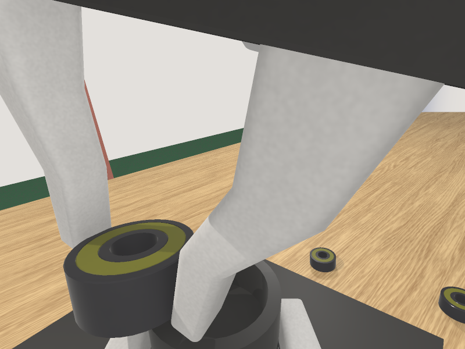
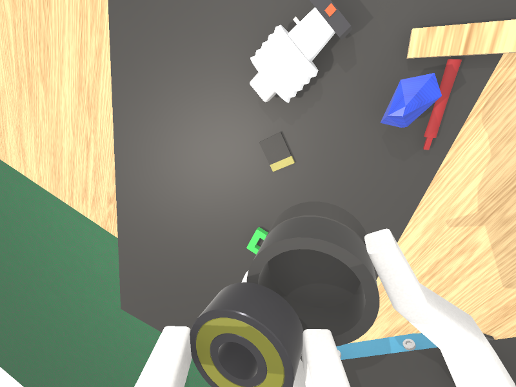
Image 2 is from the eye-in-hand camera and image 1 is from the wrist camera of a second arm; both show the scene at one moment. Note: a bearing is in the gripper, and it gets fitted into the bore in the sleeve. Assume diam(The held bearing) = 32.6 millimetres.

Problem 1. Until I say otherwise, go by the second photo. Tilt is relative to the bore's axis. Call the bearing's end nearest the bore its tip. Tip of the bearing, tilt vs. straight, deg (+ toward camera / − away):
-4°

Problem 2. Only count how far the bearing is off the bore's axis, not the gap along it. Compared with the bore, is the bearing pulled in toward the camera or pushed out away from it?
Pushed out

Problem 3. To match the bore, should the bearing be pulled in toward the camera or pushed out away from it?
Pulled in

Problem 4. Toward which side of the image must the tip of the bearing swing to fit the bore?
Left

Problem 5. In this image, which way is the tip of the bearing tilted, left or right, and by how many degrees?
Right, 5 degrees

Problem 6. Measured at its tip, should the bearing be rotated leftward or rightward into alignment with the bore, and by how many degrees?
Leftward, 5°

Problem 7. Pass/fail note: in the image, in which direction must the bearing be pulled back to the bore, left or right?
Right
